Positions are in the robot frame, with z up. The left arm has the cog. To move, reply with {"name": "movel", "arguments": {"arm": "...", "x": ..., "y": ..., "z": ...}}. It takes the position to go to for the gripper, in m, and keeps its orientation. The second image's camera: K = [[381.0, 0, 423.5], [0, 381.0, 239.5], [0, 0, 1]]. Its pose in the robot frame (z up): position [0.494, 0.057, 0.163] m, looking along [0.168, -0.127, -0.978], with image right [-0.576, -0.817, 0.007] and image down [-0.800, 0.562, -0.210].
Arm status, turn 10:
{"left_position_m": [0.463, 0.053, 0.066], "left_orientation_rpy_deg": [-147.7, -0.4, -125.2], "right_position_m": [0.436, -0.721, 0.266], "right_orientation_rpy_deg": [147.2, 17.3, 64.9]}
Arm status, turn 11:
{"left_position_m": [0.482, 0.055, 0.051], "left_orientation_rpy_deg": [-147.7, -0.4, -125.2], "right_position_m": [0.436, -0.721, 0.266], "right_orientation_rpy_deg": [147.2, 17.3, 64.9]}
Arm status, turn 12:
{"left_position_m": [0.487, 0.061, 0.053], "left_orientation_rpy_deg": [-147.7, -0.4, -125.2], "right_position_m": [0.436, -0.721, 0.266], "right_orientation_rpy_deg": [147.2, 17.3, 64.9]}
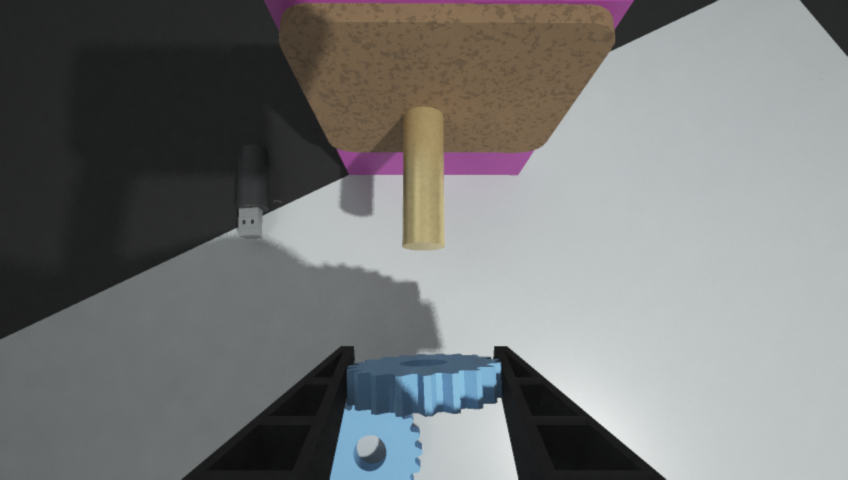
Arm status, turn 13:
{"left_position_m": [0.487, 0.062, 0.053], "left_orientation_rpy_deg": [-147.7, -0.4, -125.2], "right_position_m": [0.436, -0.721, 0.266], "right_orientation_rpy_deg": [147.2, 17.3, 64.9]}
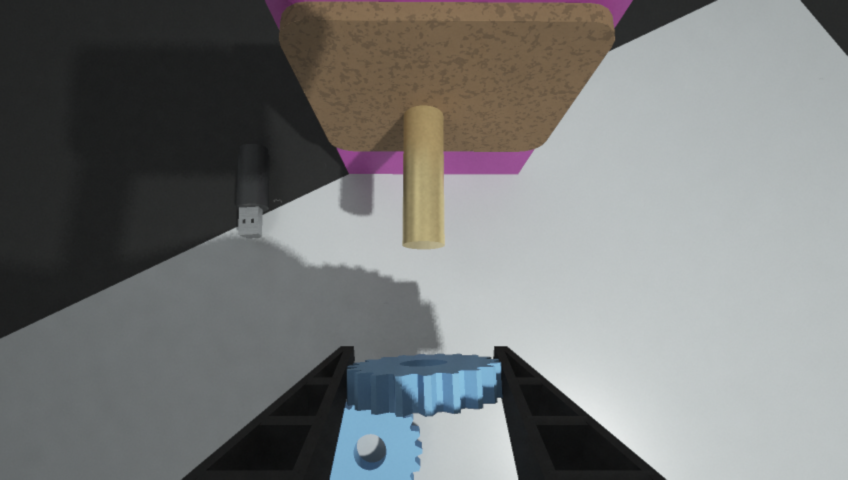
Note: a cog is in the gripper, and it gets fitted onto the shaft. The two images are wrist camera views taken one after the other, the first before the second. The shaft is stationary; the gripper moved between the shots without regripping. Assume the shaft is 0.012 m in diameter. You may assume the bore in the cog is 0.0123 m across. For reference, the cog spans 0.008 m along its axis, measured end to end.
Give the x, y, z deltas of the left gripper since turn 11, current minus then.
[0.005, 0.007, 0.002]

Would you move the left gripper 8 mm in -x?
{"name": "movel", "arguments": {"arm": "left", "x": 0.479, "y": 0.062, "z": 0.053}}
